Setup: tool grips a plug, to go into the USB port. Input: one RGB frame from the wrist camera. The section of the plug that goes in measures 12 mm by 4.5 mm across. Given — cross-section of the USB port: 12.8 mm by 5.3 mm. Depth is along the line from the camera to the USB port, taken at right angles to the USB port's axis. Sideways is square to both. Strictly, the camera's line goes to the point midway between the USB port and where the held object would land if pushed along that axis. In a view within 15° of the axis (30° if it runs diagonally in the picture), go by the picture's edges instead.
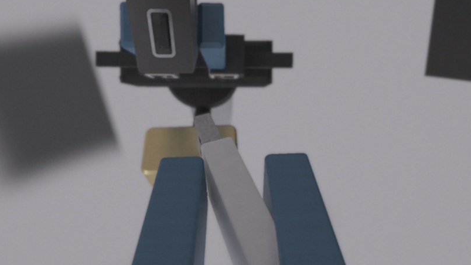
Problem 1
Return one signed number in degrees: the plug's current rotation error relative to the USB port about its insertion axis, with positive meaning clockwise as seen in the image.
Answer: -2

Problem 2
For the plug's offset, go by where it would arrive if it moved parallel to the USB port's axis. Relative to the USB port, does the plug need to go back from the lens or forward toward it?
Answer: Forward toward the lens, 13 mm.

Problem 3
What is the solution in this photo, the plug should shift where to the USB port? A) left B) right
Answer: A

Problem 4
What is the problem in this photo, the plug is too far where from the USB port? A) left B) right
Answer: B

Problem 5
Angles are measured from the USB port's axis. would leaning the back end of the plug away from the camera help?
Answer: no

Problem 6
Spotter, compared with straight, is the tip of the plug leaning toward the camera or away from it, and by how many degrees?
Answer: Toward the camera, 3°

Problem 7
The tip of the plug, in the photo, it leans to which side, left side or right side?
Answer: left

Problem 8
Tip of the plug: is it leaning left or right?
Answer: Left.
